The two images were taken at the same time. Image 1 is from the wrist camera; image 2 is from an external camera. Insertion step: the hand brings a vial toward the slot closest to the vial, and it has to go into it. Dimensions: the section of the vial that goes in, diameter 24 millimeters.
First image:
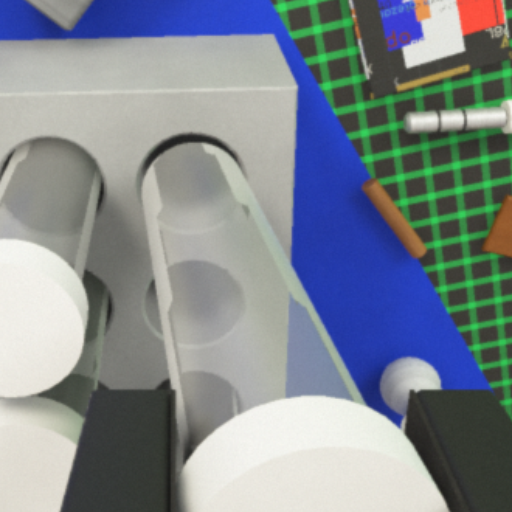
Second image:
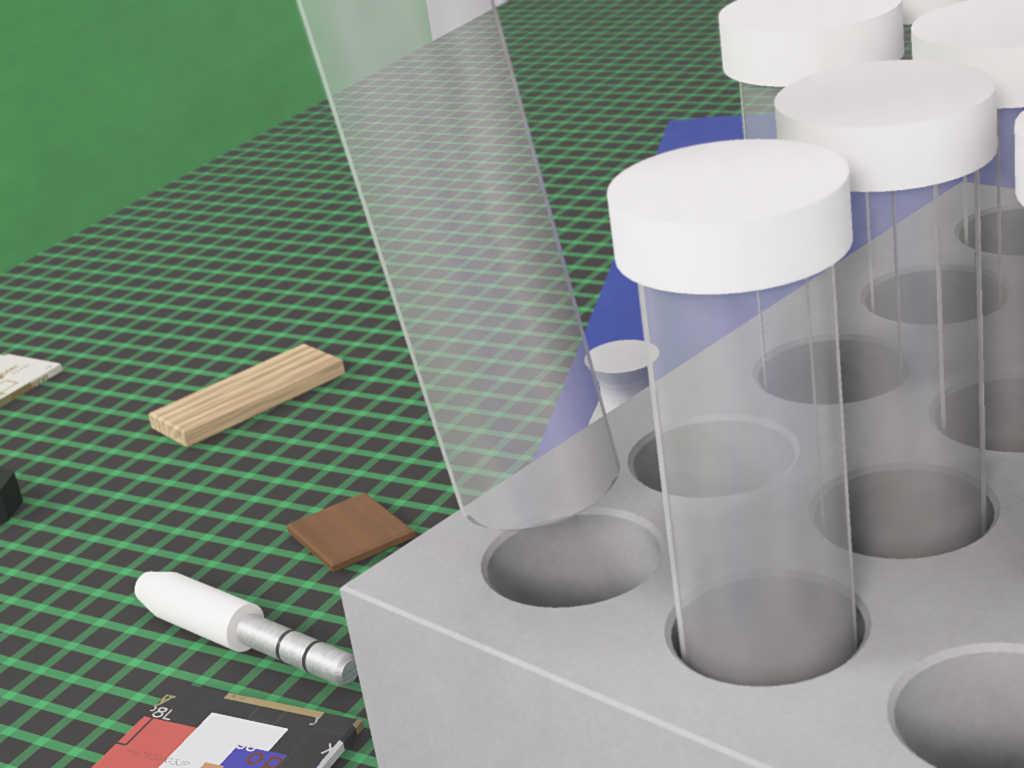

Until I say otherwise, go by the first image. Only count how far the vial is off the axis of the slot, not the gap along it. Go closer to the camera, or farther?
Farther.
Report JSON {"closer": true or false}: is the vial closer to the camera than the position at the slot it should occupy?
{"closer": true}
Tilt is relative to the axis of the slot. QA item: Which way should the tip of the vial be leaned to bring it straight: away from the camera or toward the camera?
The tip should be leaned 4° toward the camera.
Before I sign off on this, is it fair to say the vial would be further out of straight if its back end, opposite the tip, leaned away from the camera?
No
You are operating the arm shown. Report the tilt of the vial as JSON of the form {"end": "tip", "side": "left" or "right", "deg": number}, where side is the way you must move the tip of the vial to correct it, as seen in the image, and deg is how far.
{"end": "tip", "side": "right", "deg": 5}
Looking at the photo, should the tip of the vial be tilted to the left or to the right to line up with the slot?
To the right.
